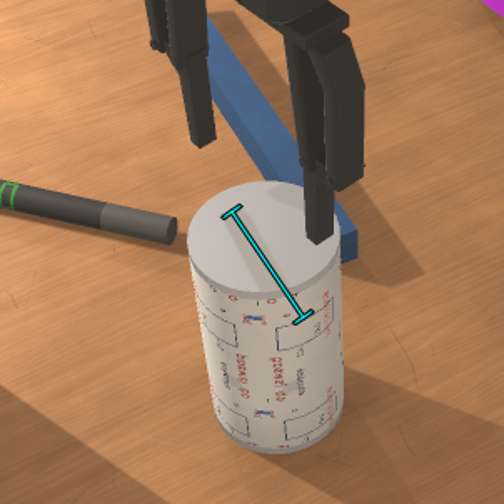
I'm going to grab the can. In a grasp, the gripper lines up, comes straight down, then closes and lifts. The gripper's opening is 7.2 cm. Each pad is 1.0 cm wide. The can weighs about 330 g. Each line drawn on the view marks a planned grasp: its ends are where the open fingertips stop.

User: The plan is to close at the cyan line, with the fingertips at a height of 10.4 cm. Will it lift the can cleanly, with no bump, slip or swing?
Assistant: Yes.
